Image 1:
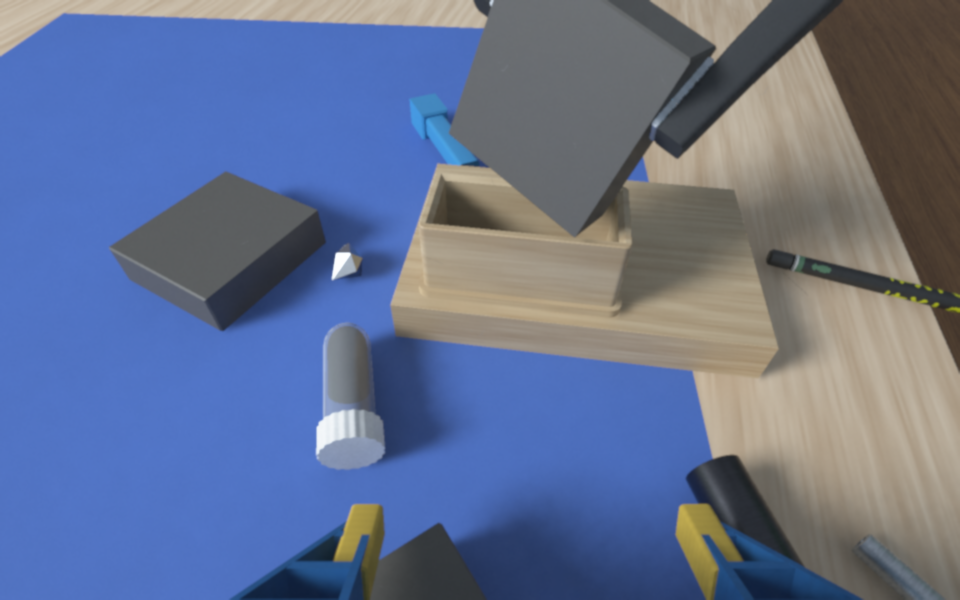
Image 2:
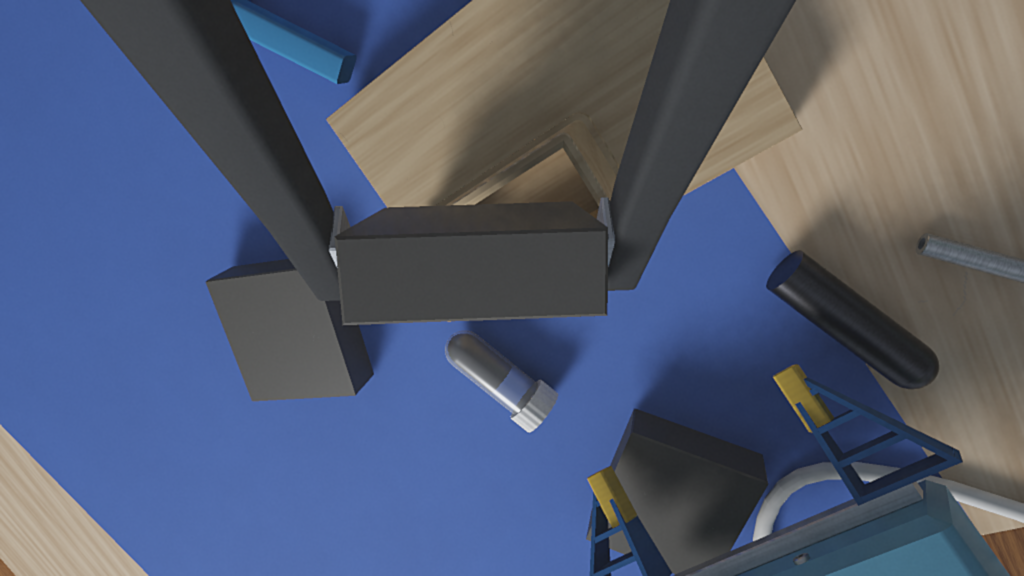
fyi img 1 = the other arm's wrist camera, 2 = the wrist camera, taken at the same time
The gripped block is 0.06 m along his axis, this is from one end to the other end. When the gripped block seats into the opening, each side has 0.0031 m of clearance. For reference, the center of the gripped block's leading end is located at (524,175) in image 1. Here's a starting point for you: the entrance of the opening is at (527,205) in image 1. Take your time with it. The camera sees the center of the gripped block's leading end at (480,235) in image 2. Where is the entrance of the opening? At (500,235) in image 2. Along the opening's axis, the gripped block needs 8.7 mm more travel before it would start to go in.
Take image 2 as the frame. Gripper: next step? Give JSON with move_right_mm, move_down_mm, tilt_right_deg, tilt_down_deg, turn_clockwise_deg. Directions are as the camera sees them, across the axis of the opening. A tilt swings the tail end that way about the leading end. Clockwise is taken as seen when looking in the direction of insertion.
{"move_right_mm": 3.9, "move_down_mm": 2.5, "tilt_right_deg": -16, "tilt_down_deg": 10, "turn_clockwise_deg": -32}

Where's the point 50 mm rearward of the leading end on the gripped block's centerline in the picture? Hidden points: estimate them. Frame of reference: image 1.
(597,29)

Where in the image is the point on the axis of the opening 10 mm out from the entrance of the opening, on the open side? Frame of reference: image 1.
(529,180)

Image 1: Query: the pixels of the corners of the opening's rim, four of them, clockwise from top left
(445,176), (617,192), (620,238), (431,220)

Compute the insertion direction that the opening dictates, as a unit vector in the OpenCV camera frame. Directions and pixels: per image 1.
[-0.01, 0.67, 0.74]

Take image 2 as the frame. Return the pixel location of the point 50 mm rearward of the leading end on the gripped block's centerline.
(475,268)

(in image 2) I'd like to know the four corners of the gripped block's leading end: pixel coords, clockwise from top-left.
(387,209), (569,203), (570,260), (391,266)

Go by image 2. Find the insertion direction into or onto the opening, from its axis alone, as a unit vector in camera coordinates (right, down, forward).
[0.24, -0.37, 0.90]

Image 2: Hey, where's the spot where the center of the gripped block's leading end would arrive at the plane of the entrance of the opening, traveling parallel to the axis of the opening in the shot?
(488,226)

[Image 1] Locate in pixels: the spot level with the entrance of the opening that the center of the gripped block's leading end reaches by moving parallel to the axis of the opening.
(523,197)
